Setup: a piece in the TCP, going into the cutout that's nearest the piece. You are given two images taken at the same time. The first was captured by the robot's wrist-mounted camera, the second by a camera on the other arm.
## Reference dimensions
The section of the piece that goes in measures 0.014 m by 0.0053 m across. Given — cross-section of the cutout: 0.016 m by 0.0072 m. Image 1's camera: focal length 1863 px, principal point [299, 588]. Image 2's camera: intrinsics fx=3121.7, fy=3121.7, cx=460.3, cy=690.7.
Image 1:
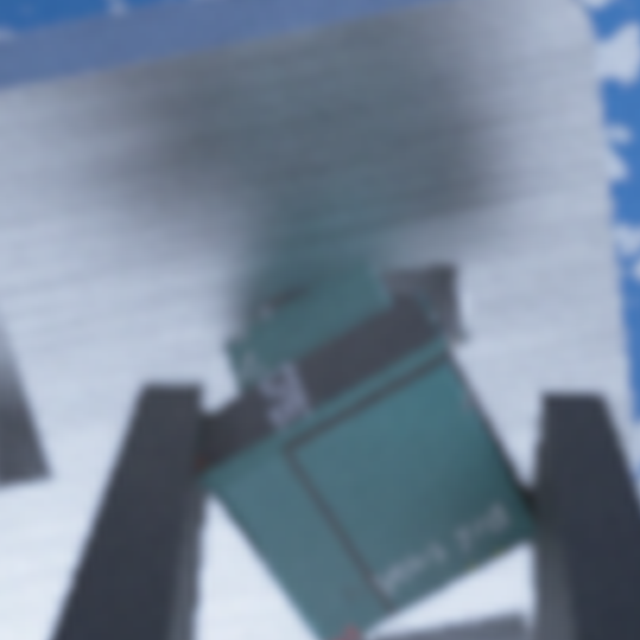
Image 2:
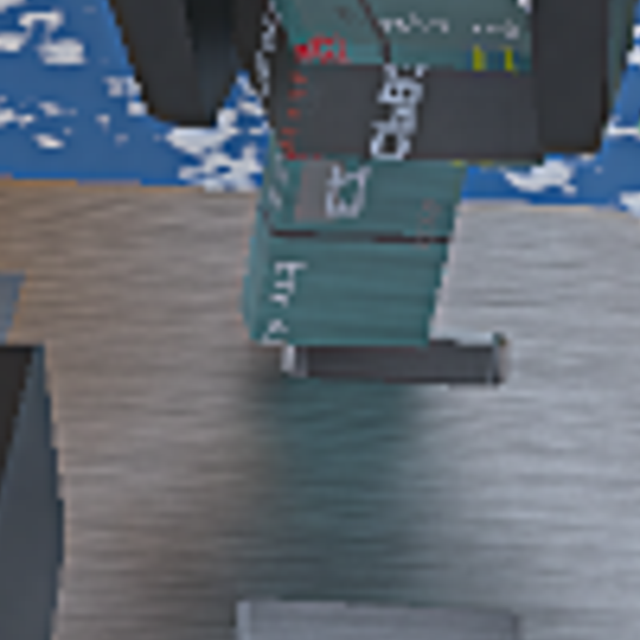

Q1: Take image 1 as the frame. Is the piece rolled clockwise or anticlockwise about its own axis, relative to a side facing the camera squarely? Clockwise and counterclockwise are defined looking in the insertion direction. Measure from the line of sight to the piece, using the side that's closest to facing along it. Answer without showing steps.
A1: anticlockwise
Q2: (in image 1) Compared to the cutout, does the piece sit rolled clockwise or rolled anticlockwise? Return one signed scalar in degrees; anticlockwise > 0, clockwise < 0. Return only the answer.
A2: 17
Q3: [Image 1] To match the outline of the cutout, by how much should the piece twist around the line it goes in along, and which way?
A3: Clockwise, 17°.
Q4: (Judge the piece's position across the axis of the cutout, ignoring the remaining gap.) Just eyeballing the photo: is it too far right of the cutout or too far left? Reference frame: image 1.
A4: It's too far left.
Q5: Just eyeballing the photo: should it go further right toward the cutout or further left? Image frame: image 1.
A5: It should go further right.
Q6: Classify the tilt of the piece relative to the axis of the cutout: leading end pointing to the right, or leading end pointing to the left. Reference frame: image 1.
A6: left
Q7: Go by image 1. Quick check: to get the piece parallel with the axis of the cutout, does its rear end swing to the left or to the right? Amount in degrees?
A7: 9° left
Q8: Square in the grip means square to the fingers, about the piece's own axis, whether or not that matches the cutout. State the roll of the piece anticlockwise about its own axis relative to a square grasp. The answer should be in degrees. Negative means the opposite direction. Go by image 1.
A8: 29
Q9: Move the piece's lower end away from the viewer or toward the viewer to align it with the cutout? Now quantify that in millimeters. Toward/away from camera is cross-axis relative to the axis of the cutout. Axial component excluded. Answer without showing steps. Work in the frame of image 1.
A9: 1 mm away
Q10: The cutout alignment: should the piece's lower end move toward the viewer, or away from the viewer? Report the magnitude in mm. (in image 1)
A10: 1 mm away
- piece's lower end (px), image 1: [307, 324]
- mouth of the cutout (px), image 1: [368, 321]
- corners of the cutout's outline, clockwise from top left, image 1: [267, 302], [455, 265], [467, 339], [284, 375]
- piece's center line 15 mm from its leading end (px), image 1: [345, 417]
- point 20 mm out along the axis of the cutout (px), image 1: [387, 454]
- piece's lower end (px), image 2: [333, 326]
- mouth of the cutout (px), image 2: [397, 354]
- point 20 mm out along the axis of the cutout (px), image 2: [406, 117]
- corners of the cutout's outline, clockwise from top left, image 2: [296, 326], [501, 336], [500, 383], [290, 373]
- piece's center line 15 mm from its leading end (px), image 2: [368, 155]
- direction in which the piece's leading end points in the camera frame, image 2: [-0.20, 0.78, 0.59]
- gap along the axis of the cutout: 1 mm
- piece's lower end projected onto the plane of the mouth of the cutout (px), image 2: [332, 341]
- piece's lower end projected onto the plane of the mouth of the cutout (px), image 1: [306, 316]
